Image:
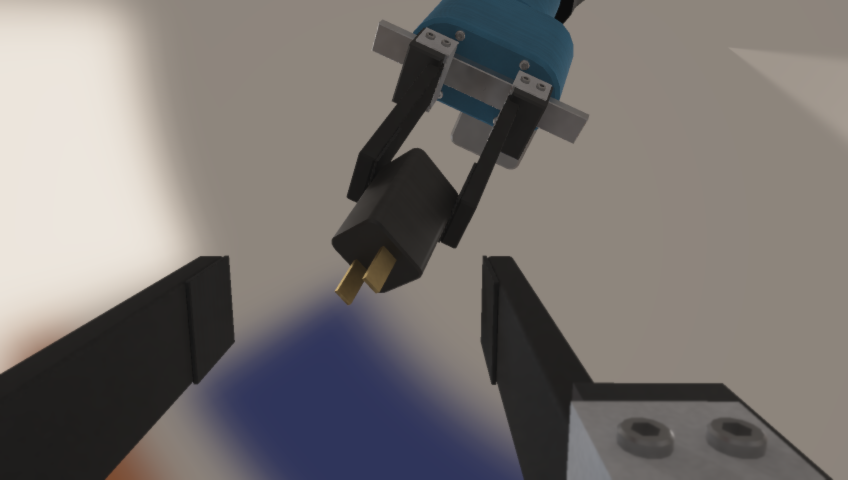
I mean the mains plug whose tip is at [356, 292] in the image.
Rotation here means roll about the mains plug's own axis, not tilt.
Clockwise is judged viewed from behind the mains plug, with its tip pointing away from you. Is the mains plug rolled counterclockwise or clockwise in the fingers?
counterclockwise
